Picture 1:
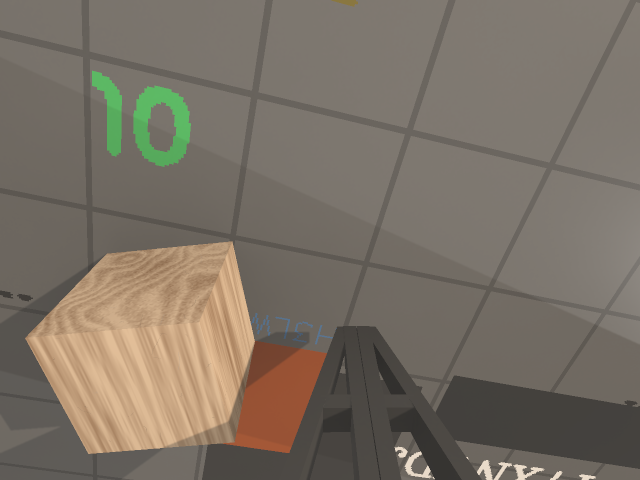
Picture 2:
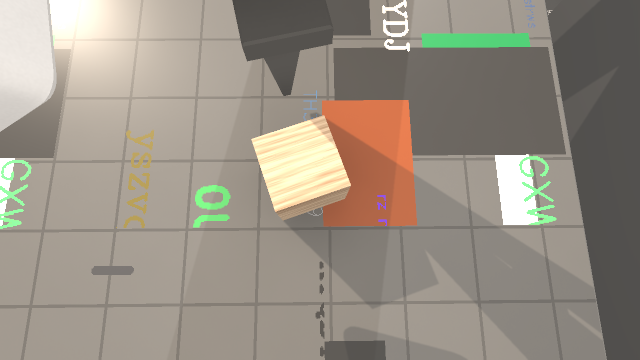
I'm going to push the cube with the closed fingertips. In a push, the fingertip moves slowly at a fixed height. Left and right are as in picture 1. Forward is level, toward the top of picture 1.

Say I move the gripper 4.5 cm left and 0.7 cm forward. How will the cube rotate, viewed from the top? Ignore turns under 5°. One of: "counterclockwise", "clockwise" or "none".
counterclockwise

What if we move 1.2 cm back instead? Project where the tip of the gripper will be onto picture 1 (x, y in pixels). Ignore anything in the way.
(354, 365)

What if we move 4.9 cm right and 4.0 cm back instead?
(502, 430)
